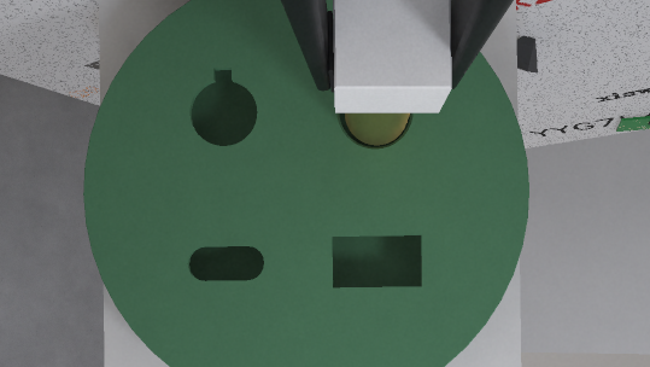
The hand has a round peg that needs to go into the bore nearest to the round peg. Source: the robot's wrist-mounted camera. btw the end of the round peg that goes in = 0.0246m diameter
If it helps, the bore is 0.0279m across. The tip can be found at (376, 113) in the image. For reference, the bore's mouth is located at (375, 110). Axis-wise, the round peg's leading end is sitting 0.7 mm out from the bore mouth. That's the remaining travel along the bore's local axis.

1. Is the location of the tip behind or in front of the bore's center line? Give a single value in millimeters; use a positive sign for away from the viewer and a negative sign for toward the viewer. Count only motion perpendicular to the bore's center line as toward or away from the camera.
-1.2
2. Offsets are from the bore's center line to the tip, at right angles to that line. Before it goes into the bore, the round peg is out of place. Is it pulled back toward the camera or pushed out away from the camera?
Pulled back
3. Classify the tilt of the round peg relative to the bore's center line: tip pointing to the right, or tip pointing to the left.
left
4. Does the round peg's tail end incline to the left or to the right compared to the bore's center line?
right
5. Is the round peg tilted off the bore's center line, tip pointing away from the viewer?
yes
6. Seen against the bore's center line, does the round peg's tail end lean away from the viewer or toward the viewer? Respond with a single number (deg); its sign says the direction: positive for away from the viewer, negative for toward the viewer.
-1.9
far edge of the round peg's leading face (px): (378, 81)
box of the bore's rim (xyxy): [339, 74, 410, 146]
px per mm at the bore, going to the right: 2.6
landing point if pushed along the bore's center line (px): (376, 113)
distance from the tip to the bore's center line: 1.4 mm
